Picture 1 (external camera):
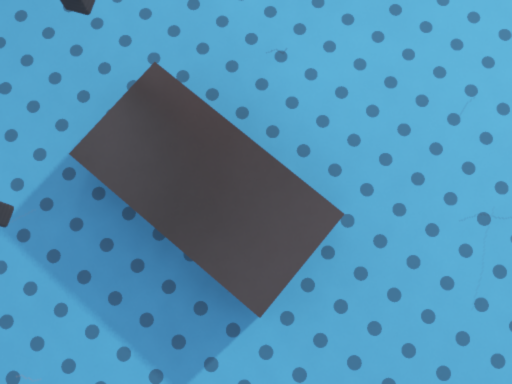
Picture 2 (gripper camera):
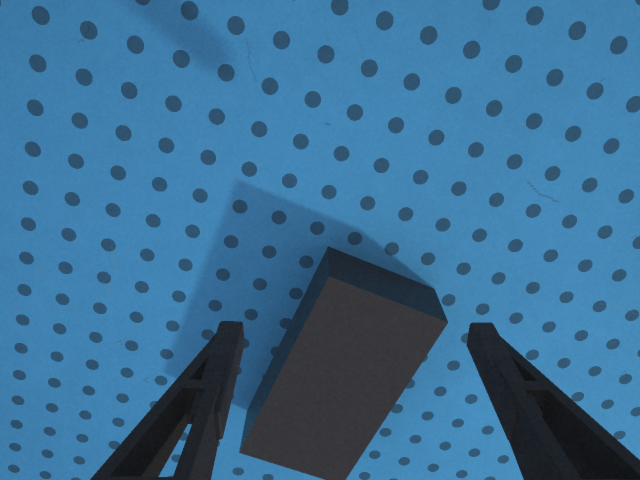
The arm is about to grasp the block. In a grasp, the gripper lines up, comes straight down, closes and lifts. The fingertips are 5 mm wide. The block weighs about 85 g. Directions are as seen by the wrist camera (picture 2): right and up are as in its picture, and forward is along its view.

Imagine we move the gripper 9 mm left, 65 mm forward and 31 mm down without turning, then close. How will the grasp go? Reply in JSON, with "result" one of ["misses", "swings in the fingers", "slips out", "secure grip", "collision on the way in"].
{"result": "secure grip"}

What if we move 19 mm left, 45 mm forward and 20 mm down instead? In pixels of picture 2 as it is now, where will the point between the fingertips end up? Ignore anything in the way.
[296, 364]

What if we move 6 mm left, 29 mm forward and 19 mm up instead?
[331, 260]
